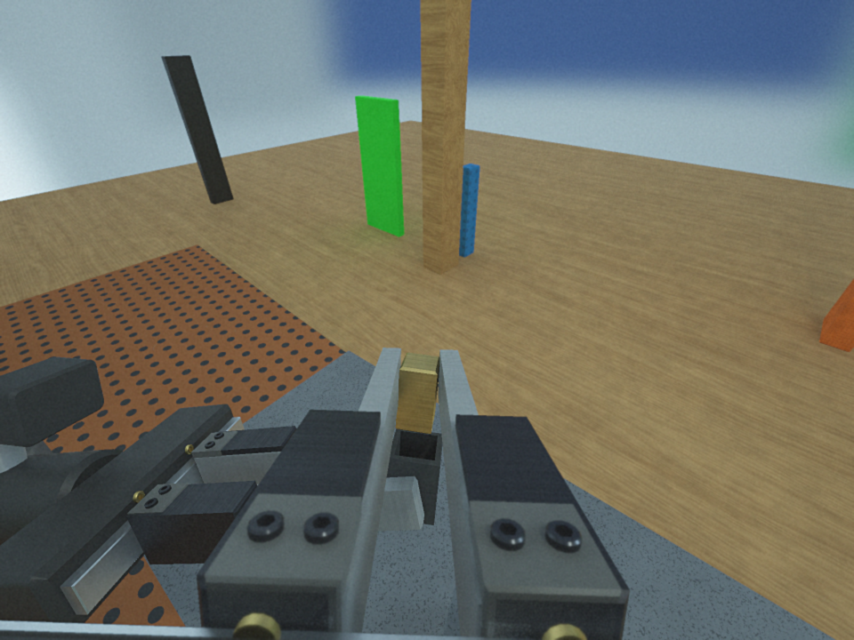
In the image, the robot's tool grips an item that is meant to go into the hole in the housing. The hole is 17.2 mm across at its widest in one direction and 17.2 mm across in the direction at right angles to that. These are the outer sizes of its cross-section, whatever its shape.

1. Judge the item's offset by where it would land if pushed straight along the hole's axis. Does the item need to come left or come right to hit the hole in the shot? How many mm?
Right, 1.3 mm
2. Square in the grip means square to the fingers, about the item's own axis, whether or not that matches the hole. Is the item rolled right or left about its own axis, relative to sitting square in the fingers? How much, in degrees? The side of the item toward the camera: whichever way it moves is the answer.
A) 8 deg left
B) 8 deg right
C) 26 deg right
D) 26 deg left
A
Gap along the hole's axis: 9.2 mm
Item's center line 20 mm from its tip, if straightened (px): [418, 382]
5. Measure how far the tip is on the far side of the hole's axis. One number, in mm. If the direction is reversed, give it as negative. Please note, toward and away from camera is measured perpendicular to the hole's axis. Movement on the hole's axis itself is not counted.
3.4
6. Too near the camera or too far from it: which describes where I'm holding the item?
Too far from it.
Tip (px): [415, 422]
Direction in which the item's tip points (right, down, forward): [-0.08, 0.93, 0.36]
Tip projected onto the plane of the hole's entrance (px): [414, 439]
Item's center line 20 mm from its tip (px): [419, 382]
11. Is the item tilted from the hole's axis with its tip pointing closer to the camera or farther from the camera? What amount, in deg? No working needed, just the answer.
2 deg farther
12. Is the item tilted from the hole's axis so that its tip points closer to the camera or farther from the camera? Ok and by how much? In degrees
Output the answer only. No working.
2 deg farther
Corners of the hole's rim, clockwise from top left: [400, 430], [437, 435], [434, 460], [394, 455]
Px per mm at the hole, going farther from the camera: 1.4
